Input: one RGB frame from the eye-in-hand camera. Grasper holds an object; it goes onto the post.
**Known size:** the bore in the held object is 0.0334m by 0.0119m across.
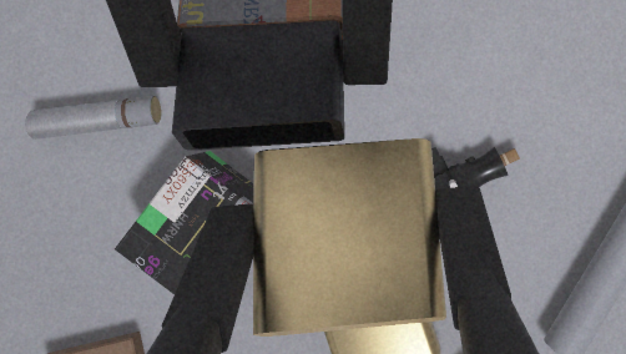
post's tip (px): (260, 135)
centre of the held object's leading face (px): (345, 153)
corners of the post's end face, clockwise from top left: (169, 129), (340, 119), (345, 140), (185, 150)
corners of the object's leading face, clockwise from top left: (251, 150), (431, 136), (429, 156), (264, 168)
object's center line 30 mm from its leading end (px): (351, 302)
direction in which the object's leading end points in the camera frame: [-0.09, -0.92, 0.37]
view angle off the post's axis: 67°
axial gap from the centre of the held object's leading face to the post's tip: 1.0 mm
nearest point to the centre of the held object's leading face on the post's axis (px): (260, 140)
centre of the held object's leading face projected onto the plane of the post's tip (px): (344, 148)

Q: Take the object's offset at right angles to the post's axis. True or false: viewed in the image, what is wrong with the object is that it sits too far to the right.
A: True

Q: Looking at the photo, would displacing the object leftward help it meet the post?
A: Yes

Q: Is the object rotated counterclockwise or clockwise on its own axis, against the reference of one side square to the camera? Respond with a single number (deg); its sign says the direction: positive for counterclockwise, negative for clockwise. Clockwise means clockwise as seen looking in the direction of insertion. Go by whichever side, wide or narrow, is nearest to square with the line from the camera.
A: 4

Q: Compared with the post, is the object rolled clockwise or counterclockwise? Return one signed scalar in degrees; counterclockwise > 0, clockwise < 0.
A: 0

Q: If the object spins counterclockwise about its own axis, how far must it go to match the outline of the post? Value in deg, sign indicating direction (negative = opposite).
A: 0

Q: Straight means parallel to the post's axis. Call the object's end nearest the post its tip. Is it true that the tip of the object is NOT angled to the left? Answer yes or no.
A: no

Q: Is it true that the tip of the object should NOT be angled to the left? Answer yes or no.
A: yes

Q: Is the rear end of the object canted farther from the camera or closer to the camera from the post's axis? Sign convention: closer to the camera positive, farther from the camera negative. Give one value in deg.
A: -6

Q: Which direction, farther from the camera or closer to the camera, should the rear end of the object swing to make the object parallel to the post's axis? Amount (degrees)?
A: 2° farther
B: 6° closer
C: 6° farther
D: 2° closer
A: B

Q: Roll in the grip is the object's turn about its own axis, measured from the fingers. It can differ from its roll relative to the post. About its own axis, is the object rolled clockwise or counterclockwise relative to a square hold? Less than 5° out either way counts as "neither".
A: neither

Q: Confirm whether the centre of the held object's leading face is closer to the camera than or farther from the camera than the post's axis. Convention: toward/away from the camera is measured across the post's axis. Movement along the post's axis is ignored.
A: farther

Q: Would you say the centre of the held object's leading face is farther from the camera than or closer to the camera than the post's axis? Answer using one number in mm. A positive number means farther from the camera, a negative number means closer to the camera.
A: 7.3
